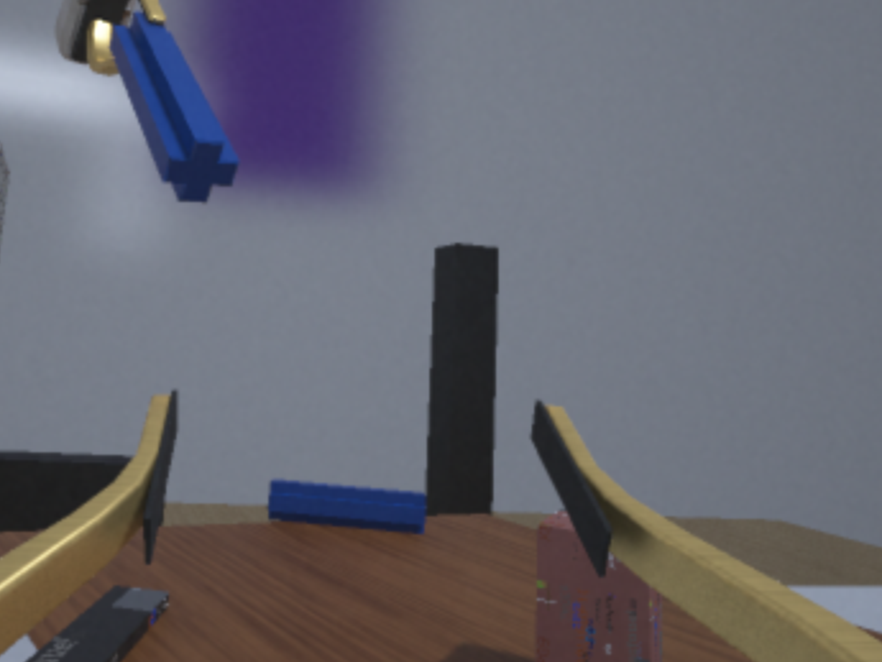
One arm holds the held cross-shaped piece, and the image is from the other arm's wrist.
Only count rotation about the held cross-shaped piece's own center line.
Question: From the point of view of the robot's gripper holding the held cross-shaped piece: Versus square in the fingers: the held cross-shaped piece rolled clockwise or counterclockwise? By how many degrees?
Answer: 6.8 degrees clockwise
